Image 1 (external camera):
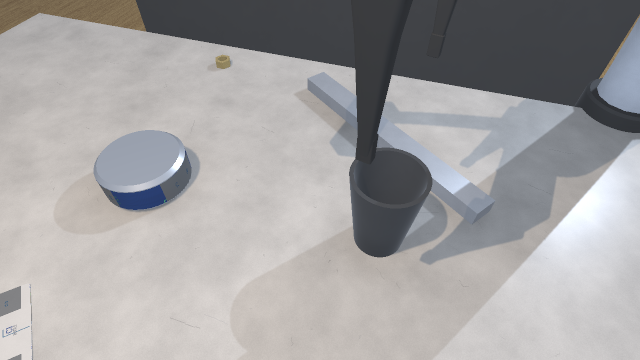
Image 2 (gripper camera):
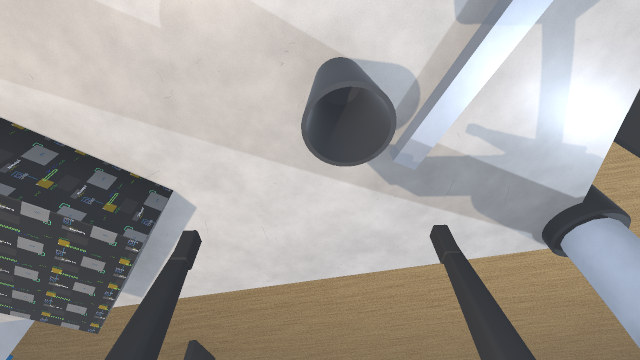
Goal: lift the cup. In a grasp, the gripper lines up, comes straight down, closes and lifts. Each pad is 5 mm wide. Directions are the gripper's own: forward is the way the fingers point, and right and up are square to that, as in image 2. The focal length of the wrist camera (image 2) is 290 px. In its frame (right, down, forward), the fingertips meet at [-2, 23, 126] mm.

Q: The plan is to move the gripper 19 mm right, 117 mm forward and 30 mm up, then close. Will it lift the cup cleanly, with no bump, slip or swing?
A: No

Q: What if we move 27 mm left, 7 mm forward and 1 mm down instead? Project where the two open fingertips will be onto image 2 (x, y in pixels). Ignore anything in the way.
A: [144, 225] and [366, 220]

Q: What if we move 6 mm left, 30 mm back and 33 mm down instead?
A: [183, 342] and [420, 336]
